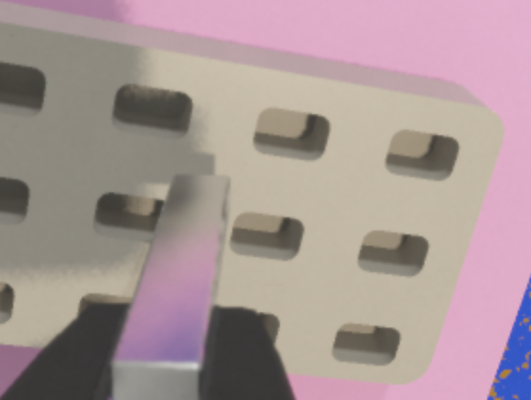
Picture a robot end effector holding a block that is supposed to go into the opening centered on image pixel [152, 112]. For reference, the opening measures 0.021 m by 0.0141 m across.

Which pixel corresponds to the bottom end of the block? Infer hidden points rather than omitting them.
[201, 189]
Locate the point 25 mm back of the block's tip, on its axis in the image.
[191, 231]
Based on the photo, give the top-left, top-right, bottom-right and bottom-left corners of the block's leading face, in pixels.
[174, 175], [229, 177], [228, 202], [174, 201]
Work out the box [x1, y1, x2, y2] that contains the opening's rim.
[112, 83, 192, 139]
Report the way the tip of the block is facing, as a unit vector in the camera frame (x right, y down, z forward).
[0.02, -0.29, 0.96]
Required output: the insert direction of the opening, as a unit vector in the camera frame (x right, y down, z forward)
[-0.13, -0.32, 0.94]
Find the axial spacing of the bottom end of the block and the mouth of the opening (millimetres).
13 mm
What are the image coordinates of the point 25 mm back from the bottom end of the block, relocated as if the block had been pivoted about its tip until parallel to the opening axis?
[208, 234]
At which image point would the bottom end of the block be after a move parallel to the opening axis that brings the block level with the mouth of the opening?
[199, 169]
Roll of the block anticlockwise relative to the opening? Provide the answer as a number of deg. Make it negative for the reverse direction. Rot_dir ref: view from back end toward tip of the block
11
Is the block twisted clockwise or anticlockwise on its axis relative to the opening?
Anticlockwise
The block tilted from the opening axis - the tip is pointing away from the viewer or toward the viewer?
Away
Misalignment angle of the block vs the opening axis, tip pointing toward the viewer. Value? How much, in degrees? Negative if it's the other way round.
-2
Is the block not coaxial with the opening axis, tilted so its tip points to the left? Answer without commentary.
No
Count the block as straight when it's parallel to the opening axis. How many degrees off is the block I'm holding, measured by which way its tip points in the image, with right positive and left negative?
9°
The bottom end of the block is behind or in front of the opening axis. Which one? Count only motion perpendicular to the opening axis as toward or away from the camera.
Behind
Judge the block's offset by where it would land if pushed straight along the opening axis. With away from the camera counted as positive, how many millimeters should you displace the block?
-18 mm
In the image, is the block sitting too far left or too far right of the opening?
Right
